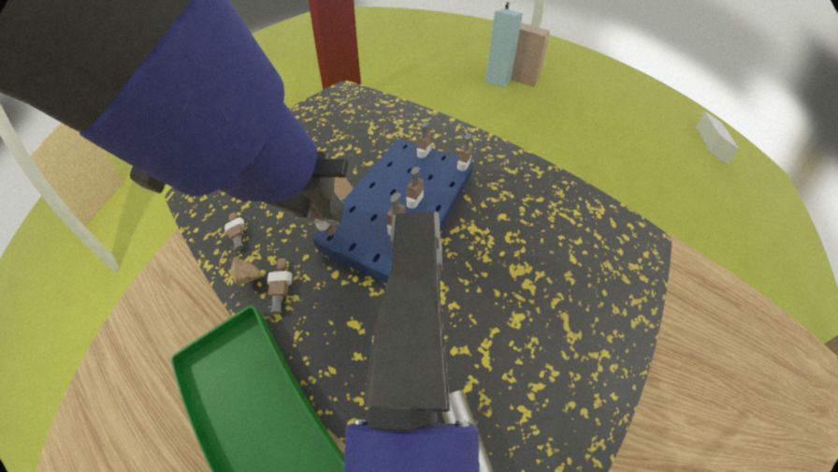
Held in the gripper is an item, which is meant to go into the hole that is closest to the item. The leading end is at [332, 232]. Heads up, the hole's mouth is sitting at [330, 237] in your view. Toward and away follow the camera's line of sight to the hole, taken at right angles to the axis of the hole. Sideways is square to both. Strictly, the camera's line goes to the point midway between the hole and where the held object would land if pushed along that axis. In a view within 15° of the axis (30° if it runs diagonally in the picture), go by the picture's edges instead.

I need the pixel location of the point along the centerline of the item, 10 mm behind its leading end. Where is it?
[329, 225]

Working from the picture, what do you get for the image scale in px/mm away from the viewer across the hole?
0.8

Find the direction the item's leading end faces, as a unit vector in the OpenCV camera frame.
[0.05, 0.62, 0.79]

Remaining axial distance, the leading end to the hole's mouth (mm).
5.6 mm

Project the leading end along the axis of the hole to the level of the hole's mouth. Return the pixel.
[333, 235]

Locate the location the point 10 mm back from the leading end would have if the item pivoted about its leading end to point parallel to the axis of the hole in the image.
[330, 225]

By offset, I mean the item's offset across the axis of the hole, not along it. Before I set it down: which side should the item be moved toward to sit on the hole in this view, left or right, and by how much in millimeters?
Left, 3.5 millimeters

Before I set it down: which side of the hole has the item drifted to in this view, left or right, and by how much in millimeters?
Right, 3.5 millimeters

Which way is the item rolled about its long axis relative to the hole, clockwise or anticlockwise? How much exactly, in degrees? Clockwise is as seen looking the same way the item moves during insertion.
Can't tell exactly from this view: probably between 9.0 deg clockwise and 21.0 deg anticlockwise. A closer look or another angle would help.

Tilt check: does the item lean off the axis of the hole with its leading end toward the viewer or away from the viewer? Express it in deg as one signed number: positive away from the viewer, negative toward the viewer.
-2.8

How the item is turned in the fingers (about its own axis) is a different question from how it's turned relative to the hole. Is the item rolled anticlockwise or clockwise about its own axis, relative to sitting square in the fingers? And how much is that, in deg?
Can't tell exactly from this view: somewhere between 25.0 deg clockwise and 5.0 deg anticlockwise. A closer look or another angle would help.
